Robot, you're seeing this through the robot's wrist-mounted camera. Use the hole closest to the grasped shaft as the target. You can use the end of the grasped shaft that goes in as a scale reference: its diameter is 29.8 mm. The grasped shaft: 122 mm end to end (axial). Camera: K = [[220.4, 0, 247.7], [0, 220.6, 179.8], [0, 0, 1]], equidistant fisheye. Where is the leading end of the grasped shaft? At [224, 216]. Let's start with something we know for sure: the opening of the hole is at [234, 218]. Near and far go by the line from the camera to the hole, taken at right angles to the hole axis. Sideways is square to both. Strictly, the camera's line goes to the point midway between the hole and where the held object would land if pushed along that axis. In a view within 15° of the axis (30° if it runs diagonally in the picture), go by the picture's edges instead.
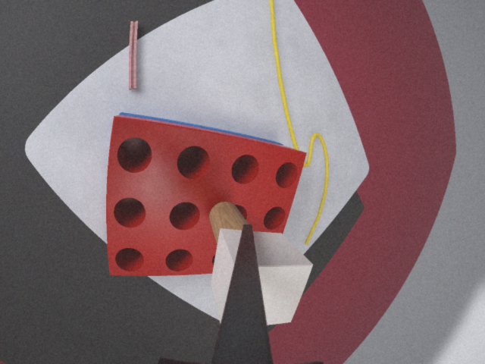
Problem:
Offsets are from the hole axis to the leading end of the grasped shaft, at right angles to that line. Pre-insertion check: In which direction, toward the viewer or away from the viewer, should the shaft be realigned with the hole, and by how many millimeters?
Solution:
Away from the viewer, 17.4 mm

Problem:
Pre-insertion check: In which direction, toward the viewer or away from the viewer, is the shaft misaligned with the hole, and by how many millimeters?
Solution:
Toward the viewer, 17.4 mm

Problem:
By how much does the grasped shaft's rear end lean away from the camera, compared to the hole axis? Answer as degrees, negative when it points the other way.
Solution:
-13

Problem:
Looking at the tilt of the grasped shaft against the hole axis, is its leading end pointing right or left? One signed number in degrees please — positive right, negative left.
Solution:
+5

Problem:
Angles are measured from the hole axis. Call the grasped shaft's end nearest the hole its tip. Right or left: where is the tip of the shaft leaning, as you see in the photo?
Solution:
right

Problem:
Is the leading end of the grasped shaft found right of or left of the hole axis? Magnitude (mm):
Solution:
left, 6.5 mm

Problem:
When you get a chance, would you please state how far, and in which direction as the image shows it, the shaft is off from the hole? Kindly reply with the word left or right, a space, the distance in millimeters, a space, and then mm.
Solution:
left 6.5 mm
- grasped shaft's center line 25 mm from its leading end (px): [229, 226]
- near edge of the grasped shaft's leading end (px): [215, 205]
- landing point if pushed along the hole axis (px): [220, 211]
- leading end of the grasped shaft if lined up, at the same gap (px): [238, 222]
